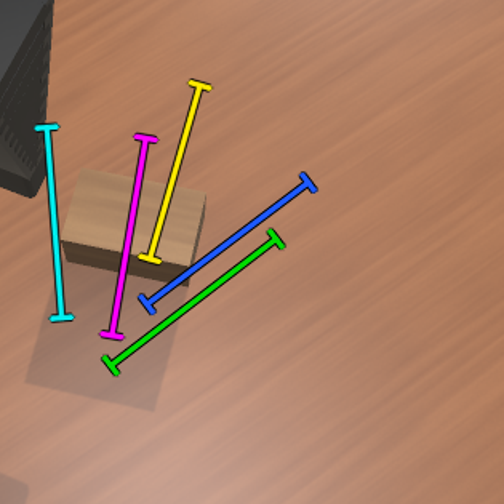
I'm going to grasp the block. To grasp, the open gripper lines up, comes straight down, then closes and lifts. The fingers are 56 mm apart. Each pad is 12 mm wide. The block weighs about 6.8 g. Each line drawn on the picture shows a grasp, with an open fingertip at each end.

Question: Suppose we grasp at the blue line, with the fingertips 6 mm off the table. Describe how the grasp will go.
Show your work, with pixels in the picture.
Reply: Open fingertips: (146, 304) and (308, 182)
Way in: clear.
The fingers overlap it by 10 mm from their tips.
They meet a corner or a slope.
That's too steep for friction to hold.
Answer: It slips out as the fingers close.
